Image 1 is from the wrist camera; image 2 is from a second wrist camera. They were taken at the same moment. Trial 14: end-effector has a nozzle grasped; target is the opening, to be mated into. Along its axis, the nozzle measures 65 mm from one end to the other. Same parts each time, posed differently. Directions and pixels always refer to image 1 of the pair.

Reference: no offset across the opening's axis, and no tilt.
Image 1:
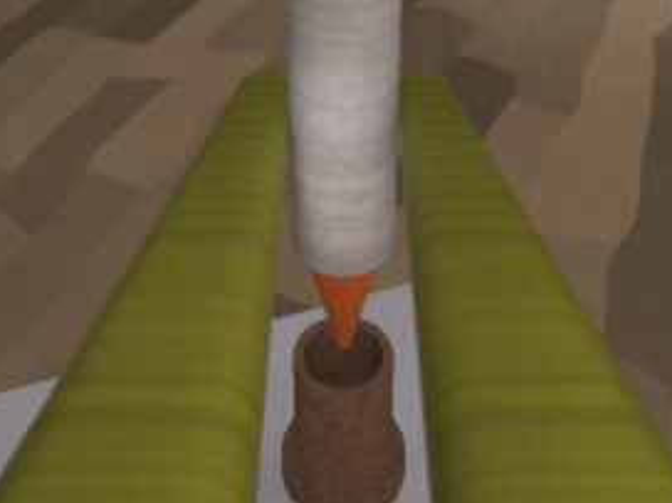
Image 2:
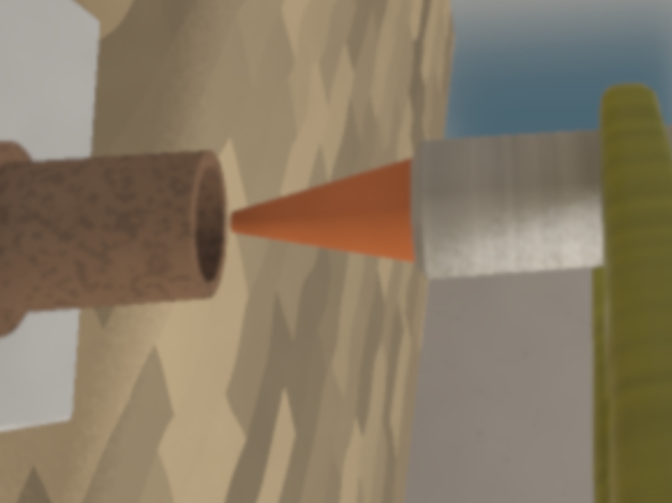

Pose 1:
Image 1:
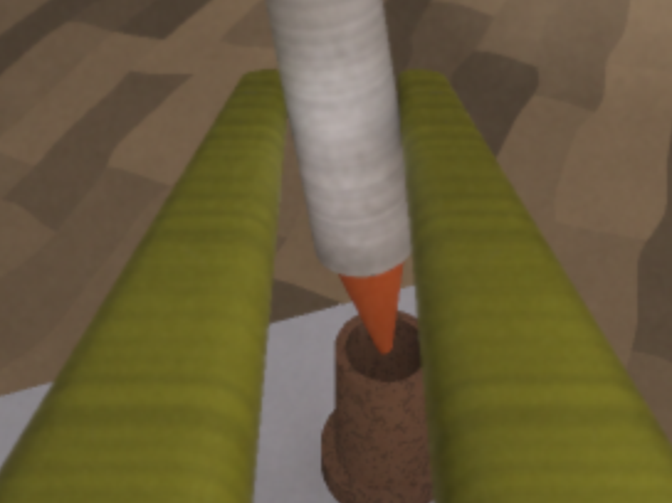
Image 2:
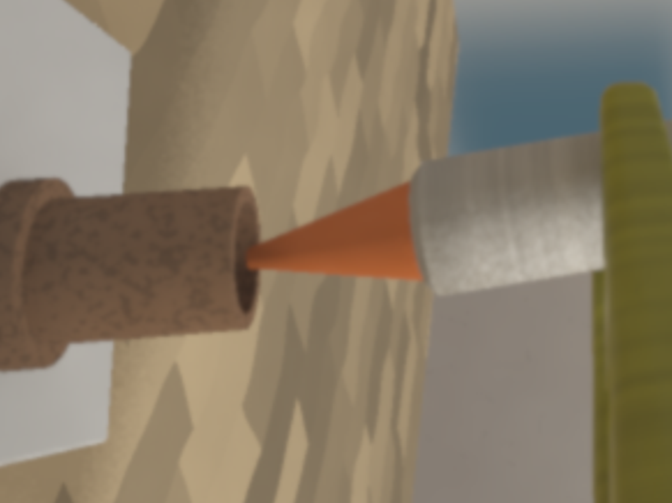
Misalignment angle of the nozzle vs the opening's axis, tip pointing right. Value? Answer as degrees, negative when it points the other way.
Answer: 9

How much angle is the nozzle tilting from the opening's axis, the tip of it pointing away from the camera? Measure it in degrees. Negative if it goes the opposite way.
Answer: -1

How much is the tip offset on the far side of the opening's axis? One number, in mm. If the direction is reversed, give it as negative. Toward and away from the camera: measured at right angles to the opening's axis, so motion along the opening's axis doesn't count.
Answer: 0

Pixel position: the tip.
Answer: [384, 347]

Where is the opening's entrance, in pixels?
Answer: [385, 348]

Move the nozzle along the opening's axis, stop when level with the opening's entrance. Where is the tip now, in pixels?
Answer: [384, 349]

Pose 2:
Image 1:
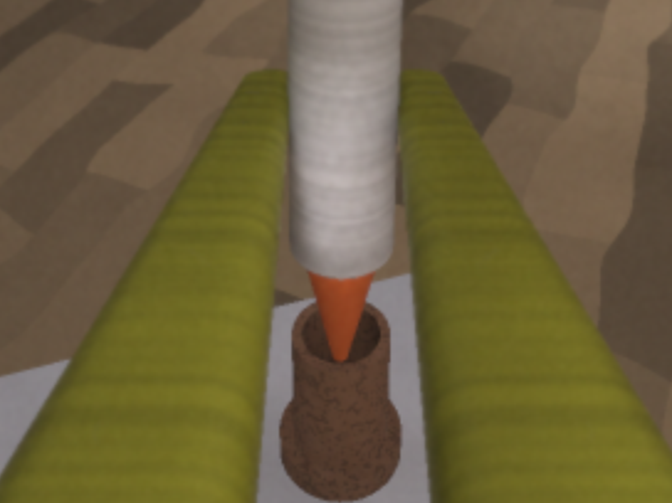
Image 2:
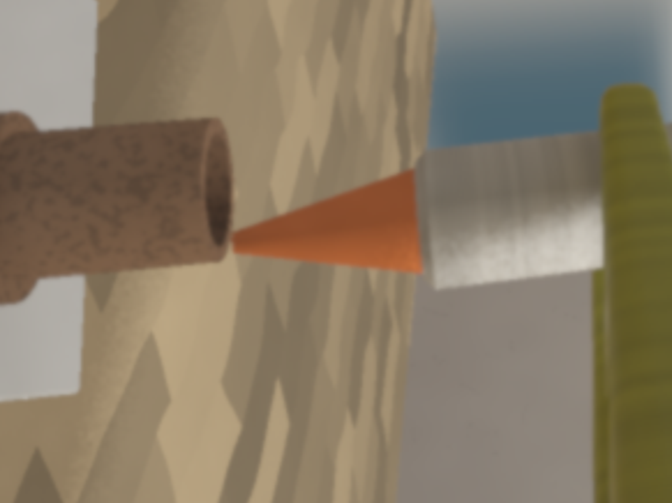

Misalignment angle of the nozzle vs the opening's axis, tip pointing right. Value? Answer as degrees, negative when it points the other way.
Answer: 0

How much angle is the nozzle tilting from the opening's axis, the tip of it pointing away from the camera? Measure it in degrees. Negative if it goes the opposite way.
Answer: -2

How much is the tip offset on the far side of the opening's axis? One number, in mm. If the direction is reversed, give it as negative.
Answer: -6

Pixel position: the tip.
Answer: [340, 355]

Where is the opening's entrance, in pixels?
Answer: [341, 332]

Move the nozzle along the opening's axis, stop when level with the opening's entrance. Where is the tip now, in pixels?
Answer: [340, 365]

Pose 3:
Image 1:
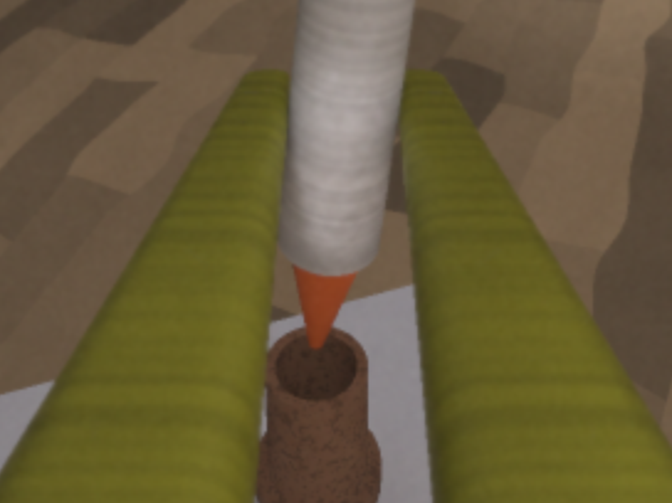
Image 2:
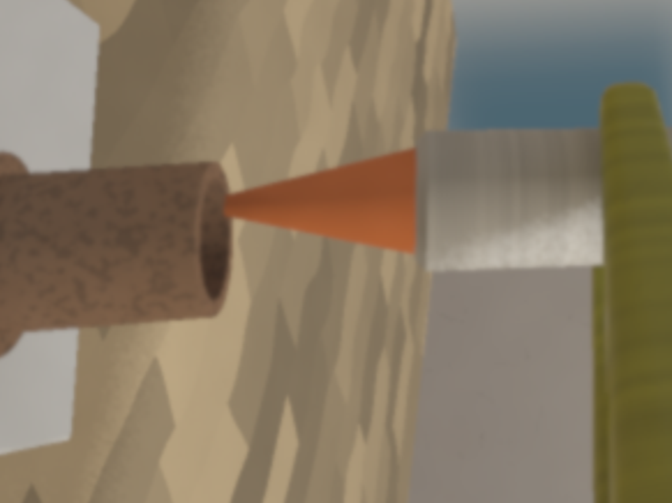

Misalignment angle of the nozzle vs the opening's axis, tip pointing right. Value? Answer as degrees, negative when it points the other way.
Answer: -6

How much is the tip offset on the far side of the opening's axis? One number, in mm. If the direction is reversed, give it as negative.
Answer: 3

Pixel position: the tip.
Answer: [316, 343]

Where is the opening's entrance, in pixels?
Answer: [316, 365]

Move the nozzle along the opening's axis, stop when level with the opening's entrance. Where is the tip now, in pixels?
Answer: [316, 346]

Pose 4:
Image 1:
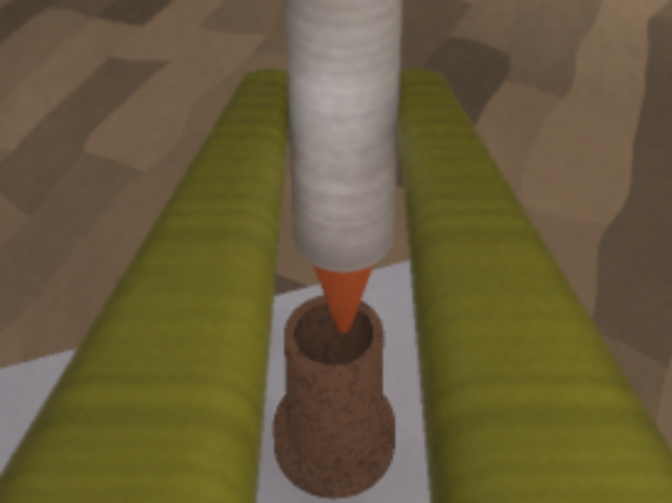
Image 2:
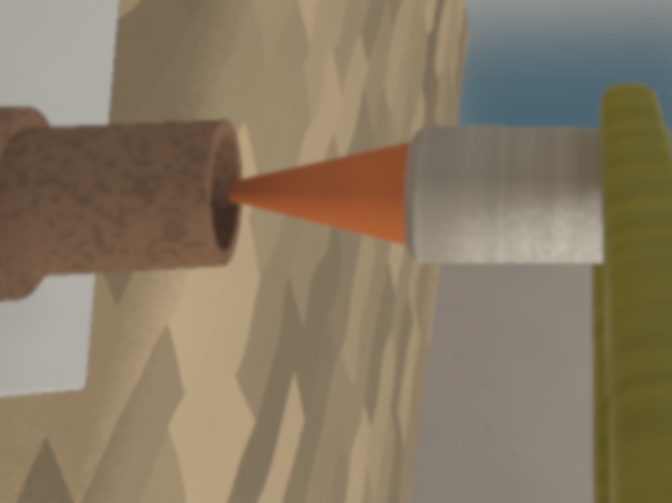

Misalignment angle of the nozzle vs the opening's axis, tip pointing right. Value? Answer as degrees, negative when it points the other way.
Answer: 0

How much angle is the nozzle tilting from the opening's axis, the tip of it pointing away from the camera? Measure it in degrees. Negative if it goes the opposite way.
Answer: 4

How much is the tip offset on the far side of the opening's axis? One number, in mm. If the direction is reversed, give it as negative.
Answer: 1

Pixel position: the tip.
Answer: [343, 326]

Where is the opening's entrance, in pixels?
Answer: [333, 332]

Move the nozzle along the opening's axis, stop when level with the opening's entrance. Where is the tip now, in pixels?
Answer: [343, 327]
